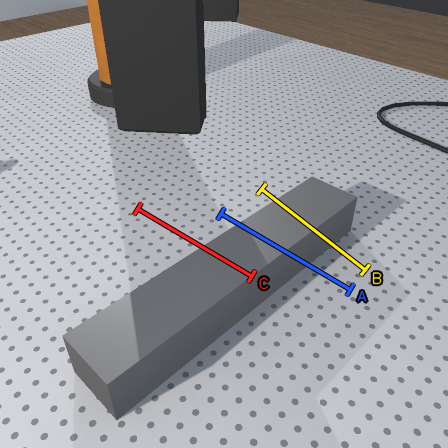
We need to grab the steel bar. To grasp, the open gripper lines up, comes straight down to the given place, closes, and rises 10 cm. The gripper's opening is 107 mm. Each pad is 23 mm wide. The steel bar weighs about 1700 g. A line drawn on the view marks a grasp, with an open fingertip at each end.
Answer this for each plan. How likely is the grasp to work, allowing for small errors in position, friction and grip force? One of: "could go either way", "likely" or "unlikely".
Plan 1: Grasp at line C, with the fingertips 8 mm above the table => unlikely
